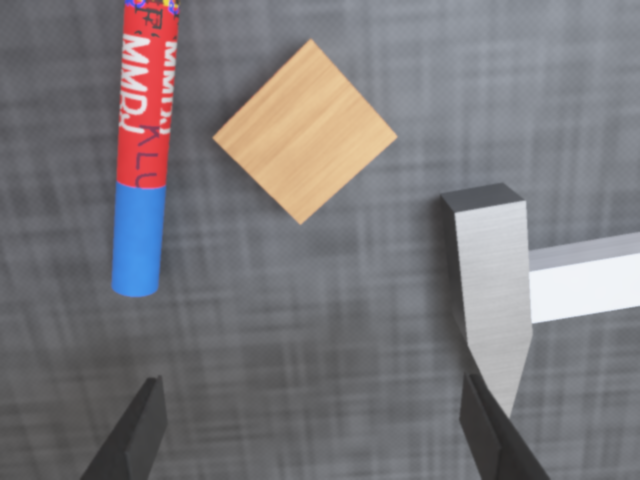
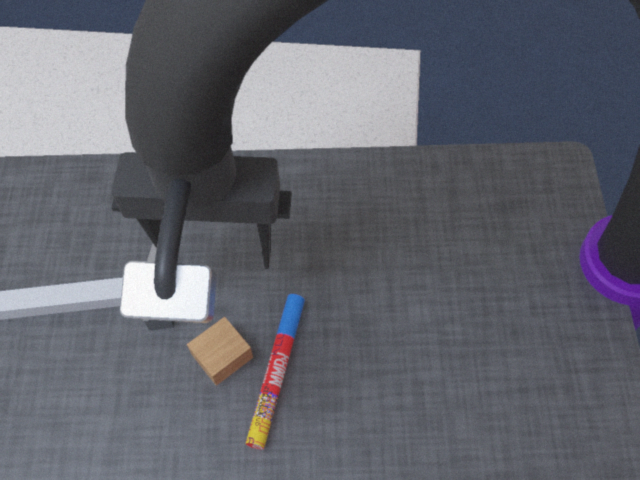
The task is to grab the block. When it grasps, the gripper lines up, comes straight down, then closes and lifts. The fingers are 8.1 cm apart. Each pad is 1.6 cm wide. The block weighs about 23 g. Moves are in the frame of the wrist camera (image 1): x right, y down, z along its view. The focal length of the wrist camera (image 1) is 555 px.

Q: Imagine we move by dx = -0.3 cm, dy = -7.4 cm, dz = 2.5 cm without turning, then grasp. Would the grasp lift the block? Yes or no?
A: Yes
